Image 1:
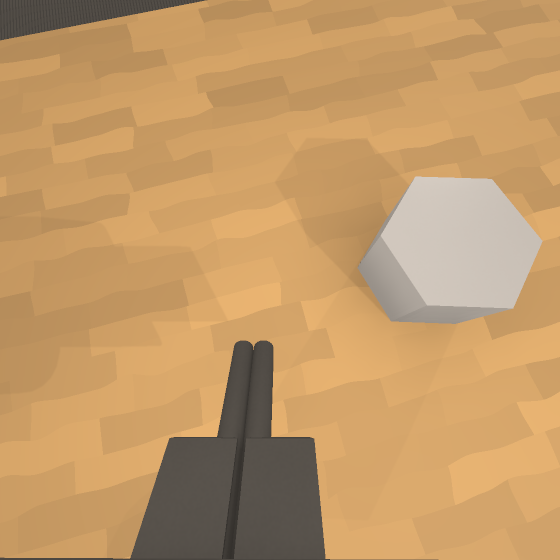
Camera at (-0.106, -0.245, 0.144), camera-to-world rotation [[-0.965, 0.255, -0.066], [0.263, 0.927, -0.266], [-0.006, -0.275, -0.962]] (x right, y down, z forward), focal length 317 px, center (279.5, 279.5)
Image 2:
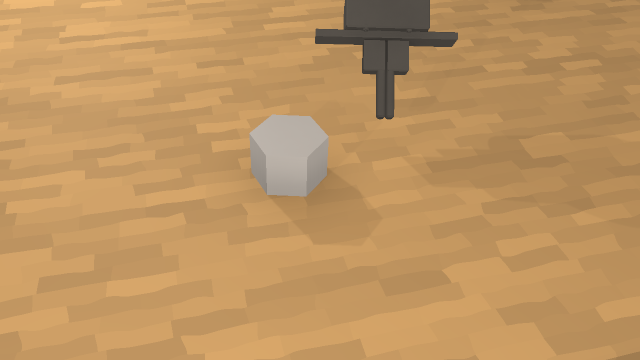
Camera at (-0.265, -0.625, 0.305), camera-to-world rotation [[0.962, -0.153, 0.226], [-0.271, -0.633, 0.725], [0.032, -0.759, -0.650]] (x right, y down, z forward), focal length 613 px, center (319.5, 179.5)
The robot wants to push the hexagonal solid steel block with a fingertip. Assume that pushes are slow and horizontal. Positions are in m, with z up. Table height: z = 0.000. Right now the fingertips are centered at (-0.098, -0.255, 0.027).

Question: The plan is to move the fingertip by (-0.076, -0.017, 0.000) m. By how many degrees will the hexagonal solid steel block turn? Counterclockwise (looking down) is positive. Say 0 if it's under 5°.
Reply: 0

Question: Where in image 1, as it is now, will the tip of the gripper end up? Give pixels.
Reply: (432, 255)

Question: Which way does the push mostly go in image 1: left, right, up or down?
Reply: right

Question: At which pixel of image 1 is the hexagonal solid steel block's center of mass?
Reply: (437, 256)
